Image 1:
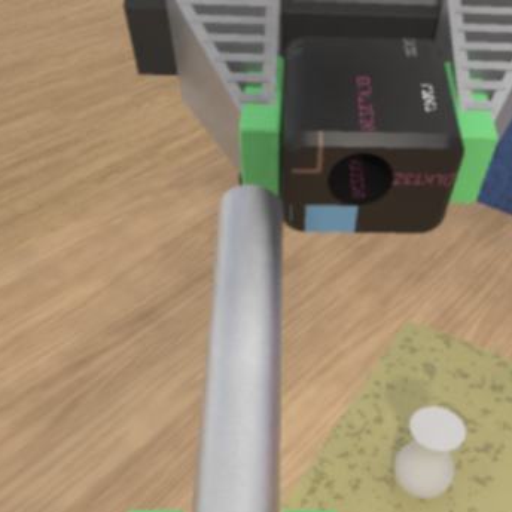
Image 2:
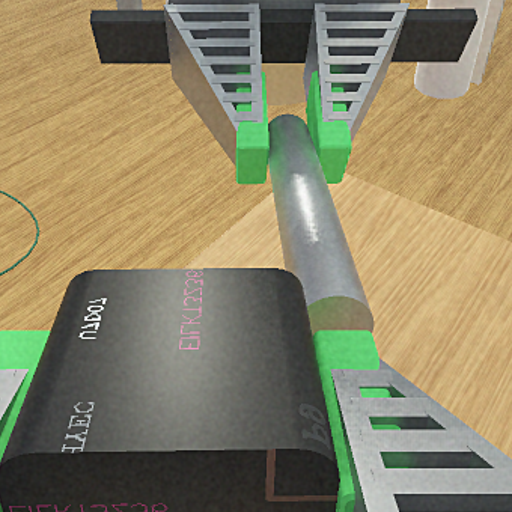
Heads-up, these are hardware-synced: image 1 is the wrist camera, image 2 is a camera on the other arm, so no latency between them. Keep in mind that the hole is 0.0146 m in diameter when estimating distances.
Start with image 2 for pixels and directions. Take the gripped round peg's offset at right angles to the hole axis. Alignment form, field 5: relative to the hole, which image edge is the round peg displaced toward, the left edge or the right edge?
Right edge
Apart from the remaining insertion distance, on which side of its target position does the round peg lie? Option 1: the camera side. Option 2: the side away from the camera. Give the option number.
2
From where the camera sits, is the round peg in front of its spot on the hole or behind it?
behind
